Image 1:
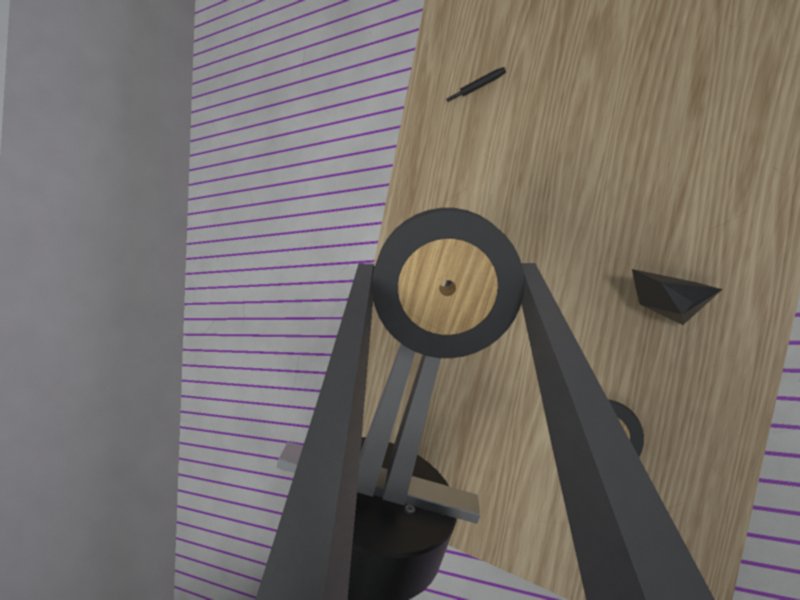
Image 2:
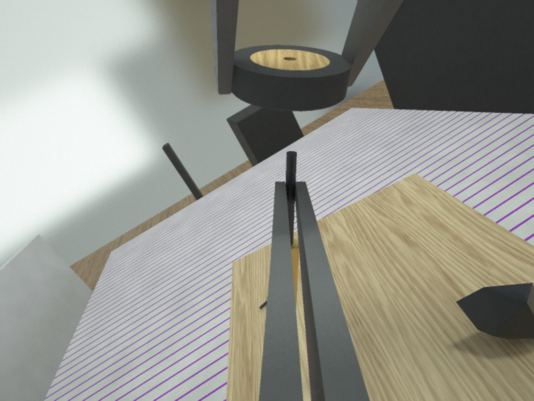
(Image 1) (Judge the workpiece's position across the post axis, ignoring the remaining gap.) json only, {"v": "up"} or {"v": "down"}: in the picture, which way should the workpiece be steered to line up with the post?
{"v": "up"}

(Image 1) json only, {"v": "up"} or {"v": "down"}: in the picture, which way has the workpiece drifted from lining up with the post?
{"v": "down"}

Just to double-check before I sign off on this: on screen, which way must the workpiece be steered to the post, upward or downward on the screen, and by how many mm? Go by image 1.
Upward, 1.0 mm

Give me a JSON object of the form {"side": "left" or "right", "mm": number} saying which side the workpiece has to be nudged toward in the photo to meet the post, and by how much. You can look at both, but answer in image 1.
{"side": "right", "mm": 3.0}

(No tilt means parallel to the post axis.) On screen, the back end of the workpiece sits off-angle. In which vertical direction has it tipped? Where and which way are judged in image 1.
Down

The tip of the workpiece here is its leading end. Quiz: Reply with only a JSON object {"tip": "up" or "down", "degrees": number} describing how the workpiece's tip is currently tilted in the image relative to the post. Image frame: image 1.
{"tip": "up", "degrees": 9.1}

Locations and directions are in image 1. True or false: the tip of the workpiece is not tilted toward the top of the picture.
False
